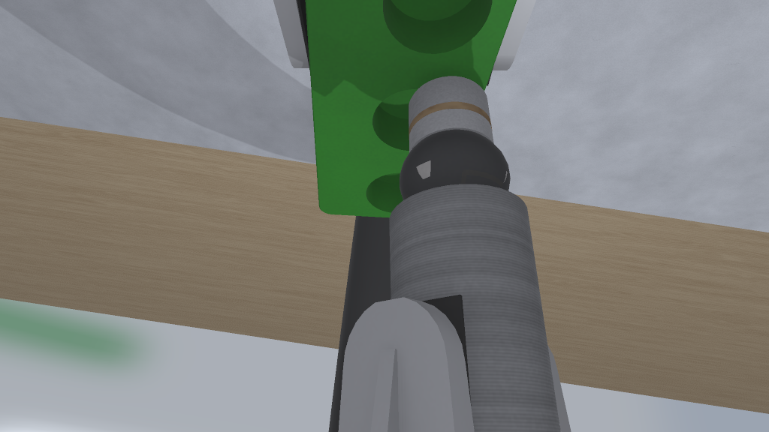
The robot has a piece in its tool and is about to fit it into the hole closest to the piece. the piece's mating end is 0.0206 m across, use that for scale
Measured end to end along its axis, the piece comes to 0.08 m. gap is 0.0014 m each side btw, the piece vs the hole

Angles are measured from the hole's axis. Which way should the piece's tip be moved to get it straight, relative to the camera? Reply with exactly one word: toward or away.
away
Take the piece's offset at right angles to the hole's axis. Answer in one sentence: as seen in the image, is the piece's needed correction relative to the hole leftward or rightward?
Its needed correction is leftward.
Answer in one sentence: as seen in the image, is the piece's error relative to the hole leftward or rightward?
Its error is rightward.
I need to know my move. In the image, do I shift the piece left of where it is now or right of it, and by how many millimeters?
Left of it, 9 mm
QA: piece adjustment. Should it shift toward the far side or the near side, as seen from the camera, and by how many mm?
Far side, 7 mm
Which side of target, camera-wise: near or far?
Near.
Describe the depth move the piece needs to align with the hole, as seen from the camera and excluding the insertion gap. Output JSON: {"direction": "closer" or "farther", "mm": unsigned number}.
{"direction": "farther", "mm": 7}
